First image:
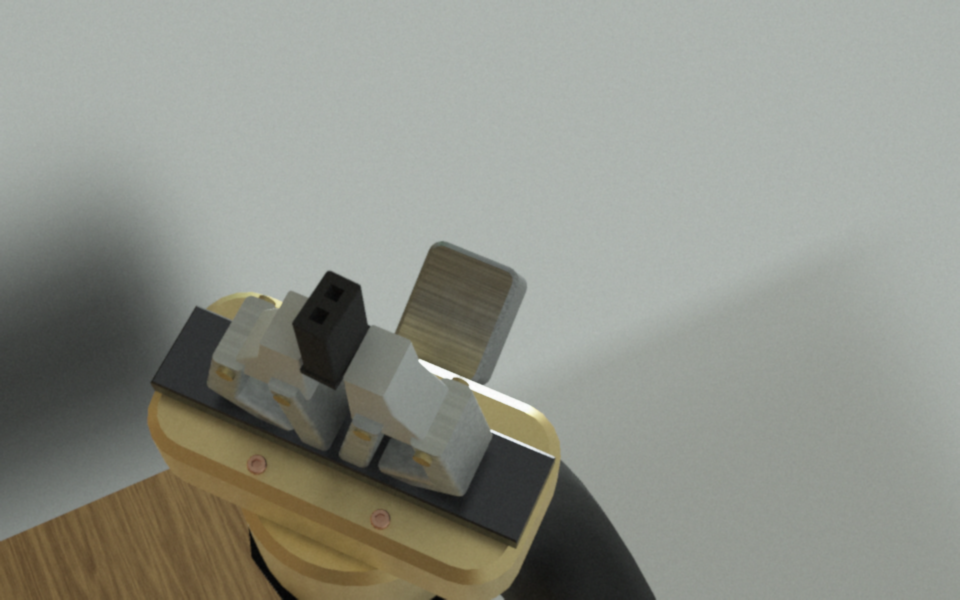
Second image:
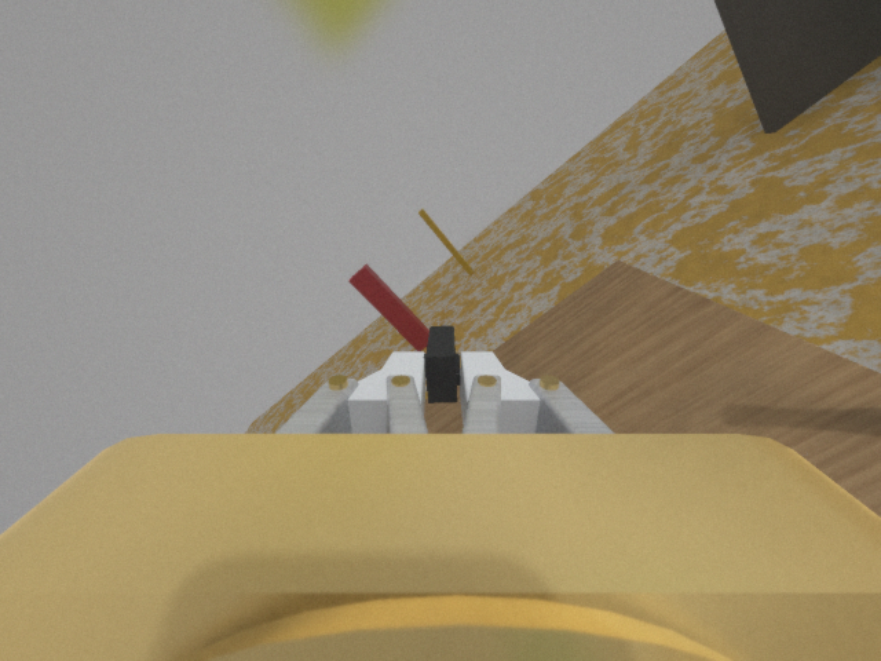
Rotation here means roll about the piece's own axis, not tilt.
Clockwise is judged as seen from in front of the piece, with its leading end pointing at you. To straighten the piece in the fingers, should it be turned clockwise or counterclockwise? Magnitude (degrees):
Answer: 4° counterclockwise

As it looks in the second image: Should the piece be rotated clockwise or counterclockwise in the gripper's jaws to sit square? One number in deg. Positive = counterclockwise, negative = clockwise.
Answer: -4

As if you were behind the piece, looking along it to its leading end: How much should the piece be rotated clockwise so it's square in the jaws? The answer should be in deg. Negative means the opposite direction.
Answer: 4

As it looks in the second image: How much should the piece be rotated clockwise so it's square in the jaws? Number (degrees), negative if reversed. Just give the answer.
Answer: 4
